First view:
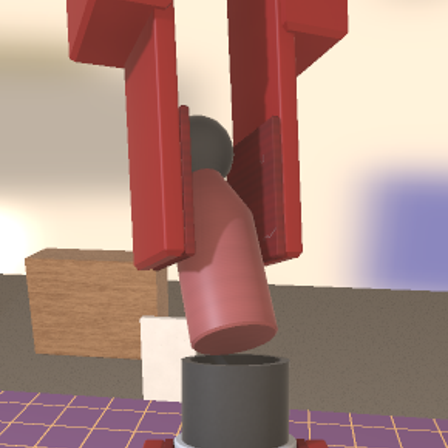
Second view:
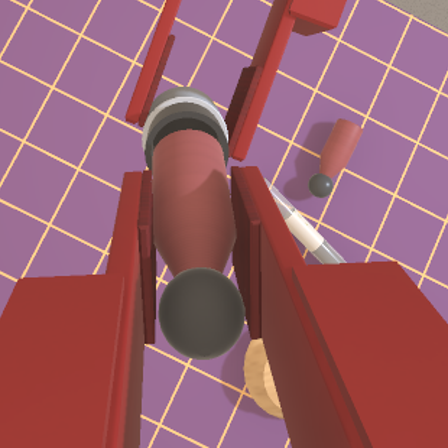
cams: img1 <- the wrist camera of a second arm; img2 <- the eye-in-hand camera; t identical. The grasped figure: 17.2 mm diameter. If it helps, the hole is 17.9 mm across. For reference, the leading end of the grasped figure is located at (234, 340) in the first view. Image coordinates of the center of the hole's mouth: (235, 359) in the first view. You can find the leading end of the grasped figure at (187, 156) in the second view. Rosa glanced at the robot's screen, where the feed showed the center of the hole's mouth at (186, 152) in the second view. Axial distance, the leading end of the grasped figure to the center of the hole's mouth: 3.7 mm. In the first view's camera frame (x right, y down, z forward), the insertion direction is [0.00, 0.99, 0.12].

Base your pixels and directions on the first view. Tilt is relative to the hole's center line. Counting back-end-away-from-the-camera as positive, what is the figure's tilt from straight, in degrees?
23 degrees

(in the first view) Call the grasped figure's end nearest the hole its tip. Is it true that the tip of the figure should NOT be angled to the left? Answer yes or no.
no

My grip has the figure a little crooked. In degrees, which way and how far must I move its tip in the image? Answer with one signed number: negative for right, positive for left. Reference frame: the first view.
11°

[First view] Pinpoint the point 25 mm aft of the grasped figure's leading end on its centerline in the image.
(212, 228)

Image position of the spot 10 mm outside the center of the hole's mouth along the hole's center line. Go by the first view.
(235, 307)

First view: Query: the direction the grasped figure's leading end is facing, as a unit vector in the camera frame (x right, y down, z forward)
[0.17, 0.94, -0.29]

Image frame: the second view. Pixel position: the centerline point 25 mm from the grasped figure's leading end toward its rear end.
(194, 234)

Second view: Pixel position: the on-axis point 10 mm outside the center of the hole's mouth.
(188, 163)

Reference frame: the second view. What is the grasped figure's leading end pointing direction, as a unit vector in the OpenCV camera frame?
[-0.03, -0.57, 0.82]

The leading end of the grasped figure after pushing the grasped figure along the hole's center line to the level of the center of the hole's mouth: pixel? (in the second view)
(187, 152)

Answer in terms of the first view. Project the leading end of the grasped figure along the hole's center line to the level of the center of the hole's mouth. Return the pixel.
(234, 359)
